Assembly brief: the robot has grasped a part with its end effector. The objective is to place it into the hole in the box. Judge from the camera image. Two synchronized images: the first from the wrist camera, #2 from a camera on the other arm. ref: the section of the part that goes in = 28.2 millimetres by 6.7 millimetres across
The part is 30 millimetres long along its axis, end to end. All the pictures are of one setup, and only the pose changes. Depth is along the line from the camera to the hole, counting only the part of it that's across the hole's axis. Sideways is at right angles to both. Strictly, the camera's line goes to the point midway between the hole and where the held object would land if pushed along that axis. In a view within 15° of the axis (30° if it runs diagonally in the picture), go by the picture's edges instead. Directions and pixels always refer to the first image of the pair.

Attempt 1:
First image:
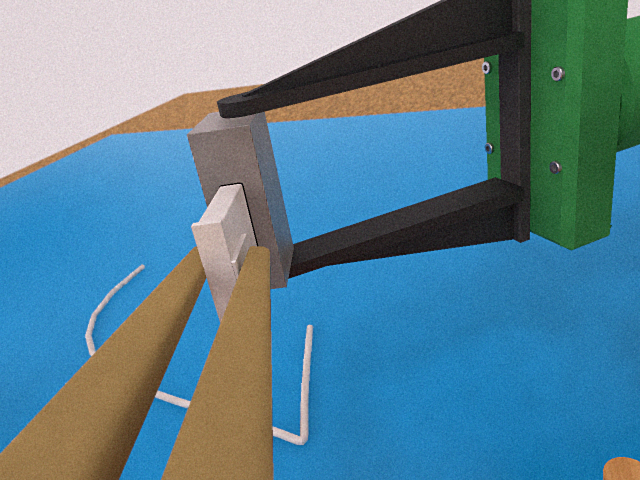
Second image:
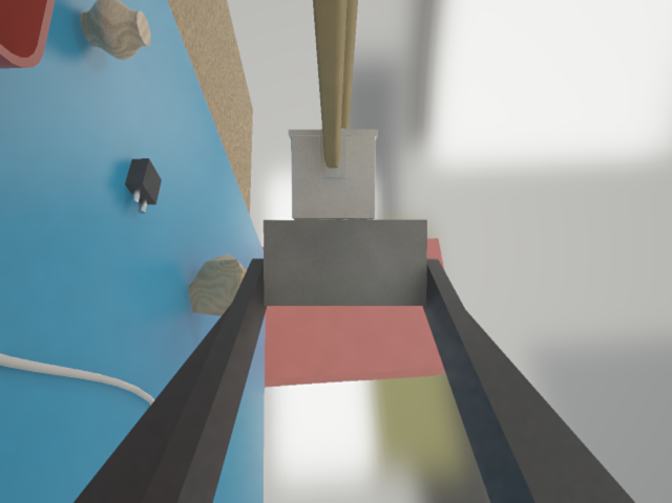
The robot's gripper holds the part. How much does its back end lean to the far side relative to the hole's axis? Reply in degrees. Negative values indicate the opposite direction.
0
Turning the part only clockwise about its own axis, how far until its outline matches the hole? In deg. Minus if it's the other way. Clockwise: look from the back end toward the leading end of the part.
0
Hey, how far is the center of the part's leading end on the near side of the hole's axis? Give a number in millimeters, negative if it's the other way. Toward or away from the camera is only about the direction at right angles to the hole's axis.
0
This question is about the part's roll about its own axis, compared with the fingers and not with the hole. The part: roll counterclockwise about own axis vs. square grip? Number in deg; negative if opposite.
10
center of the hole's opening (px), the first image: [241, 228]
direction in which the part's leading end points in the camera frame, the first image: [0.03, -0.43, 0.90]

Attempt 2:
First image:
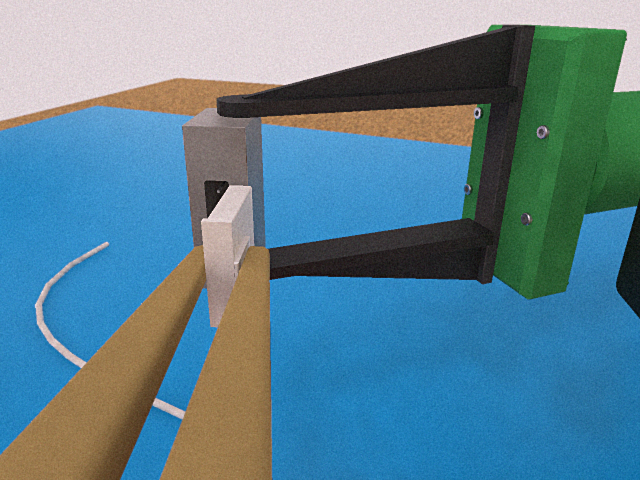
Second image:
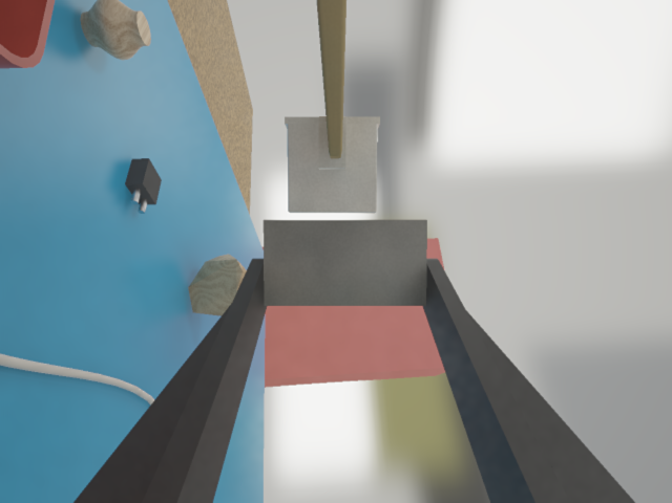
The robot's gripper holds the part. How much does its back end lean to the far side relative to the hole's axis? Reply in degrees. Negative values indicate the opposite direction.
0
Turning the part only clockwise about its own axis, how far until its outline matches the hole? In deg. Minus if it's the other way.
0
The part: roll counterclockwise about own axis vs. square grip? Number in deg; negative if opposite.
0
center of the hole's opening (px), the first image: [219, 226]
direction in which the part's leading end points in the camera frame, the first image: [0.05, -0.41, 0.91]

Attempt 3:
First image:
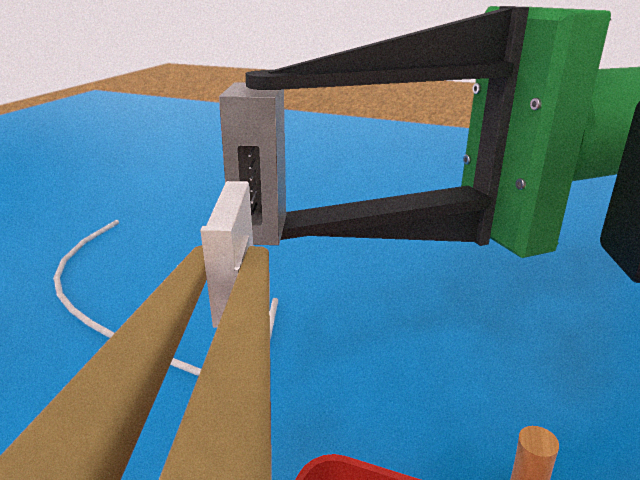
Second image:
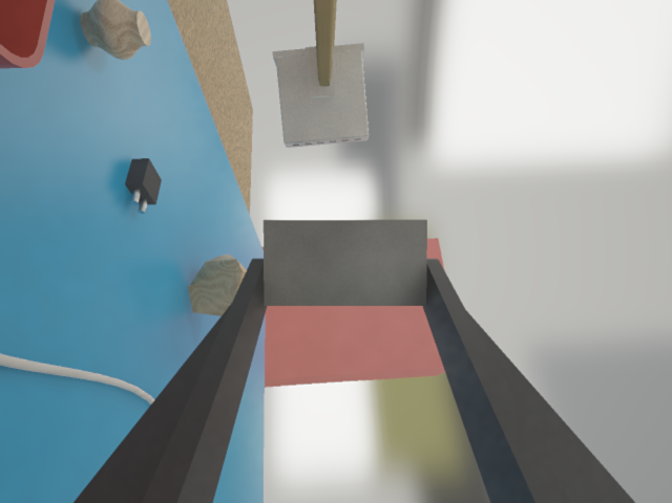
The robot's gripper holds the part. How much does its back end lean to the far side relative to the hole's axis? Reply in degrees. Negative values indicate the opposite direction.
5
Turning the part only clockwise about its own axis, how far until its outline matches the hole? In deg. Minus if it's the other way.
0
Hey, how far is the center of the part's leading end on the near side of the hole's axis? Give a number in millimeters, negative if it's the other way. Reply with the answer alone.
-1
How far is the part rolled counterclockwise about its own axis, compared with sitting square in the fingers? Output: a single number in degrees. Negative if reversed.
0
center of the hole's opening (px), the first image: [250, 186]
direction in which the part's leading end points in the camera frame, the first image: [0.03, -0.51, 0.86]
